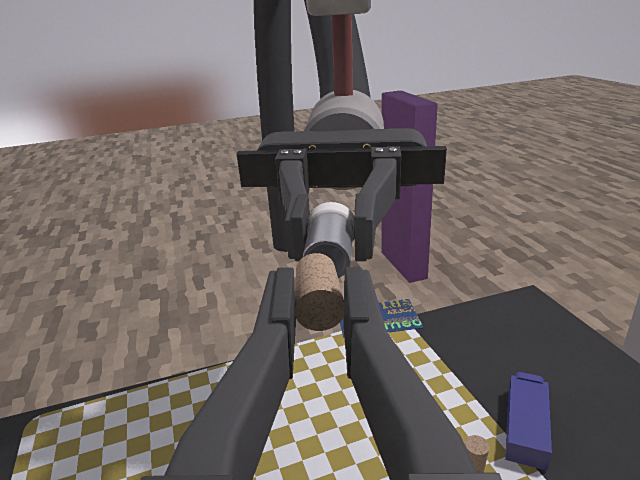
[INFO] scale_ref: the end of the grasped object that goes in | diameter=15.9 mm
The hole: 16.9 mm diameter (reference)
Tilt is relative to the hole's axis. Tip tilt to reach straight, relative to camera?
2° toward the camera.
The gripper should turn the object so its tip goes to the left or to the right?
So the tip goes to the right.
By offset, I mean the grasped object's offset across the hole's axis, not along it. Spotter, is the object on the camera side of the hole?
Yes
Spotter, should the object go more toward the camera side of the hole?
No
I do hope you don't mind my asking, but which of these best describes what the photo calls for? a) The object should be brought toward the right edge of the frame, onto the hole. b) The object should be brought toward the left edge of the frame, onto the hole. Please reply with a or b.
a
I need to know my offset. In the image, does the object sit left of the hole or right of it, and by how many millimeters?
Left of it, 3.8 mm
